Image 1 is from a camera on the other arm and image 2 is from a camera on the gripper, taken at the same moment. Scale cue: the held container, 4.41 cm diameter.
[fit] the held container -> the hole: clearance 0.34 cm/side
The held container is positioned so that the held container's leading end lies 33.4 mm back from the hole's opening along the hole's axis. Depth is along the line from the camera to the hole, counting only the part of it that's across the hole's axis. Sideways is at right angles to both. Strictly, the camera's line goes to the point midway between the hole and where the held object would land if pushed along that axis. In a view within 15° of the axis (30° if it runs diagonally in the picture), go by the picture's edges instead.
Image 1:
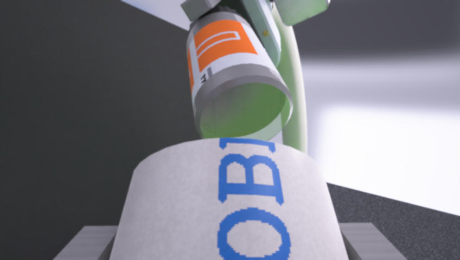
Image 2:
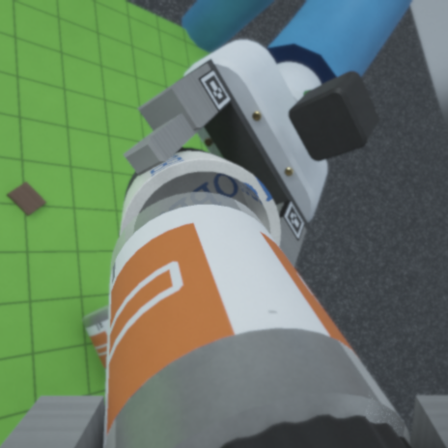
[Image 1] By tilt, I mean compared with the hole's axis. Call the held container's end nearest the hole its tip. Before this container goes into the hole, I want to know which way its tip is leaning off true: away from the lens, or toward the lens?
Toward the lens
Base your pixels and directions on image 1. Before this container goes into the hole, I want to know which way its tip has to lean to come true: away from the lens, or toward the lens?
Away from the lens
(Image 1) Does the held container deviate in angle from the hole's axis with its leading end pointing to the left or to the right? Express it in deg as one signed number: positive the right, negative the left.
10
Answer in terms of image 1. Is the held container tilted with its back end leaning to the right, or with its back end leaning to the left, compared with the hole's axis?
left
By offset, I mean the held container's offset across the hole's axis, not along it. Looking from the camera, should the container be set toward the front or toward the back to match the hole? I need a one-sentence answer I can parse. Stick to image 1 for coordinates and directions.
It should be set toward the front.
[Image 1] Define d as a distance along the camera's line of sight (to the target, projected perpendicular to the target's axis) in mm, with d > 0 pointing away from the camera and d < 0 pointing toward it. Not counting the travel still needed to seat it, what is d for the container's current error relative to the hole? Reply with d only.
5.4
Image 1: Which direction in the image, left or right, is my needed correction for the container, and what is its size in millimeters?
Left, 7.6 mm
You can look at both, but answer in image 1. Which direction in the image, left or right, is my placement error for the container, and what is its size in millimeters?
Right, 7.6 mm
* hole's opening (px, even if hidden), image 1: (228,189)
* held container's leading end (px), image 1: (245,121)
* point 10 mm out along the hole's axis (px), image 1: (228,162)
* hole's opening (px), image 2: (204,240)
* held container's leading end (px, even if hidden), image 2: (194,263)
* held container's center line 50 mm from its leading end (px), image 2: (239,409)
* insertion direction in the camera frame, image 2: [-0.28, -0.26, 0.92]
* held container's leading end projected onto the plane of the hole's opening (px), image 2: (181,231)
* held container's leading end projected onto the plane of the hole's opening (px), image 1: (251,195)
